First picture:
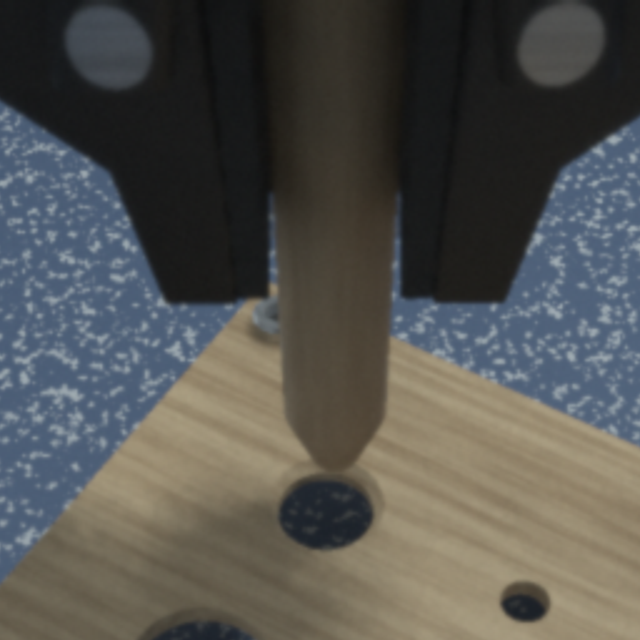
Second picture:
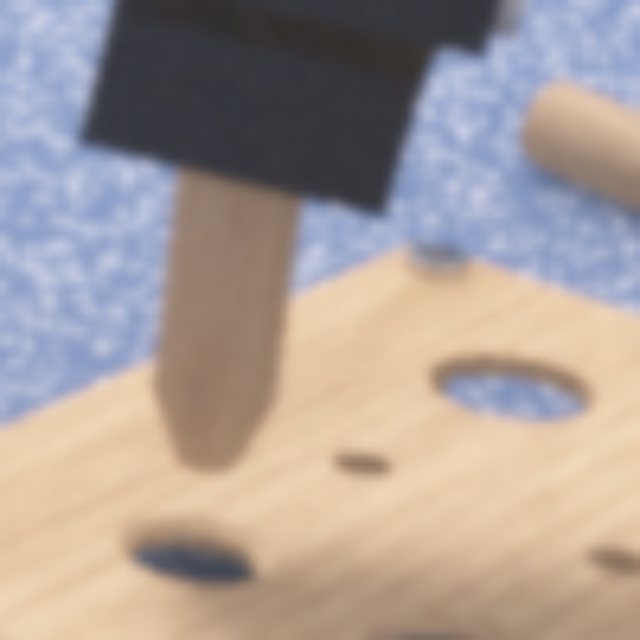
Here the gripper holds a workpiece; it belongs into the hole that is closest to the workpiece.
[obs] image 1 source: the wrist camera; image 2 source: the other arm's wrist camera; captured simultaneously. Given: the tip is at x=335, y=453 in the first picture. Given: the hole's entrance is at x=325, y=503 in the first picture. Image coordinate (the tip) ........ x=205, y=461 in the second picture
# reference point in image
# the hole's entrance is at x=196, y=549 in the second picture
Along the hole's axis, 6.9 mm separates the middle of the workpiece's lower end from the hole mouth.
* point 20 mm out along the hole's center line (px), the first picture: x=323, y=344
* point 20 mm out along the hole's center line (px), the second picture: x=226, y=308
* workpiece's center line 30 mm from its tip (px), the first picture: x=334, y=150
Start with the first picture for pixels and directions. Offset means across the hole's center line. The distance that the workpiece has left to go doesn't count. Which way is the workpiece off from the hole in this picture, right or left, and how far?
Right, 1.0 mm
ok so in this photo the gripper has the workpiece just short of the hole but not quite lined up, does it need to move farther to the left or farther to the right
farther to the left
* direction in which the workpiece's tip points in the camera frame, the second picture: [-0.07, 0.91, 0.40]
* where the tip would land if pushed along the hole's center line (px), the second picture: x=195, y=543
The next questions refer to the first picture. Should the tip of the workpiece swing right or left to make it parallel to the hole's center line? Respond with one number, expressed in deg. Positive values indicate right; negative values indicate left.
0
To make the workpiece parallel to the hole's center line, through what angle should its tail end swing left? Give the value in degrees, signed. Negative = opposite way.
0
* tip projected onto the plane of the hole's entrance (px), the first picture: x=335, y=502
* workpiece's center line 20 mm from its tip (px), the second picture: x=235, y=217
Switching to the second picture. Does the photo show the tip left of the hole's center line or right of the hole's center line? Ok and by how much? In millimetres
left, 0.1 mm
